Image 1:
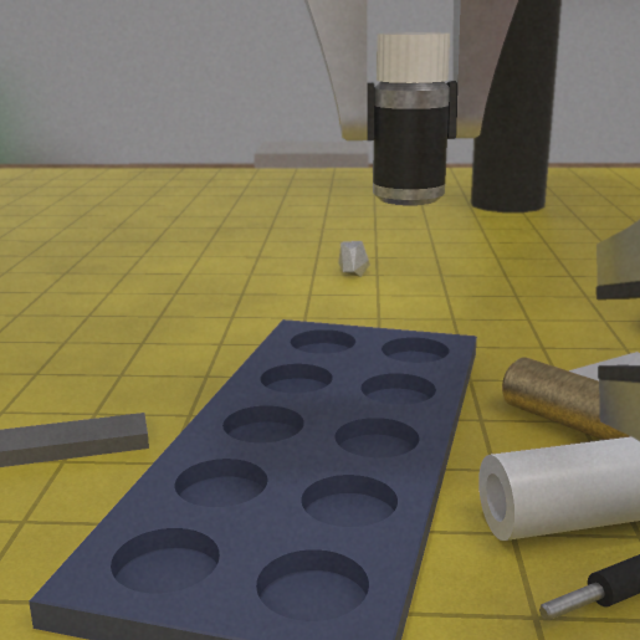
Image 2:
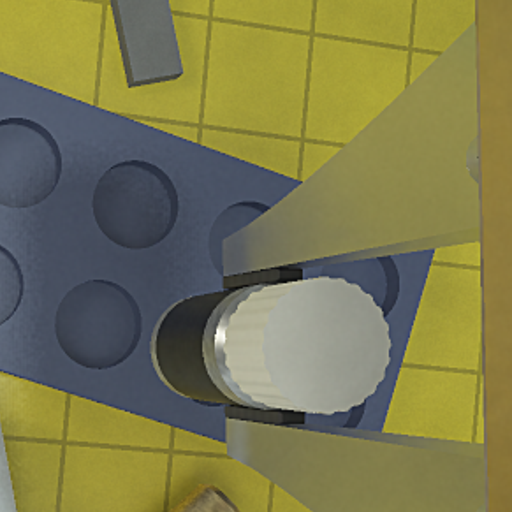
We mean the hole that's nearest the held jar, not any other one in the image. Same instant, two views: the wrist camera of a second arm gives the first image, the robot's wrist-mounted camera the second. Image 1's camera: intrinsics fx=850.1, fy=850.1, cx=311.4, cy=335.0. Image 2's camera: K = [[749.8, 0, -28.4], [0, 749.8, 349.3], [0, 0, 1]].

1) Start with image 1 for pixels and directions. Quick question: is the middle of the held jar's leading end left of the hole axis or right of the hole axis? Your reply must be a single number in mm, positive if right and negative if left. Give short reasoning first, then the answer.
Leading end at (408, 199), hole at (376, 436)
Gap along the axis ≈ 78.1 mm
Pushed straight in, it lands at (401, 440)
Its miss has a component of 24.6 px right
Scale that way ≈ 3.12 px/mm
Offset = 24.6 / 3.12 = 7.9 mm
Answer: 7.9

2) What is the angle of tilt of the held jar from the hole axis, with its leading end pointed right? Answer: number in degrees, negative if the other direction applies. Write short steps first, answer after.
Leading end at (408, 199)
30 mm back along its center line: (411, 91)
If it were straight, that would be at (411, 91)
The difference has a component of 0.0 px right
At about 3.66 px/mm, that's 0.0 / 3.66 = 0.0 mm
Its back end leans asin(0.0 / 30) = 0° that way
Answer: 0

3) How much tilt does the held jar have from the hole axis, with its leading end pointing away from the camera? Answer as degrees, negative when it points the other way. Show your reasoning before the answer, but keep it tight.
If it were straight, the held jar would be seen about 78° from end-on
It's seen about 78° from end-on
Its back end leans 78 - 78 = 0°
Answer: 0

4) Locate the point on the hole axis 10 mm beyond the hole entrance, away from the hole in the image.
(377, 409)

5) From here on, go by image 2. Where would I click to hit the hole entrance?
(98, 324)

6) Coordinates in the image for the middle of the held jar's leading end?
(196, 347)

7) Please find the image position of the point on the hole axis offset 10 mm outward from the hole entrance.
(108, 323)

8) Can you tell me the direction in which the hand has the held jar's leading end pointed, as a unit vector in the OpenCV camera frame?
[-0.12, 0.00, 0.99]

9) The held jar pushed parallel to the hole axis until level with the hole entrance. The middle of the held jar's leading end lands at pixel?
(90, 349)
